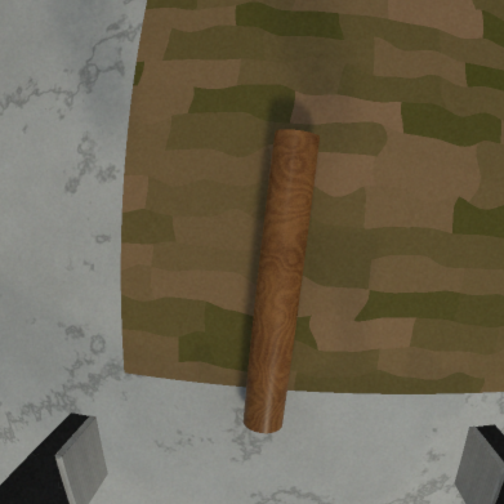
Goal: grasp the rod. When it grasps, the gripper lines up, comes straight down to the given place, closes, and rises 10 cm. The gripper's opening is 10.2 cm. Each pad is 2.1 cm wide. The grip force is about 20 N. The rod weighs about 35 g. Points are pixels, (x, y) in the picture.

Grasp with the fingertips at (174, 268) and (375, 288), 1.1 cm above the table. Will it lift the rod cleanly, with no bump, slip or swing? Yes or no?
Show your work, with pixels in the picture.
Way in: clear.
The fingers overlap it by 1.1 cm from their tips.
Width at the pads: 2.0 cm
Once gripped, the pads press on it about 5° from head-on.
Weight: about 35 g
Center of mass: (278, 289), 0.5 cm horizontally from the middle of where it's gripped
The pads can hold that.
Answer: Yes
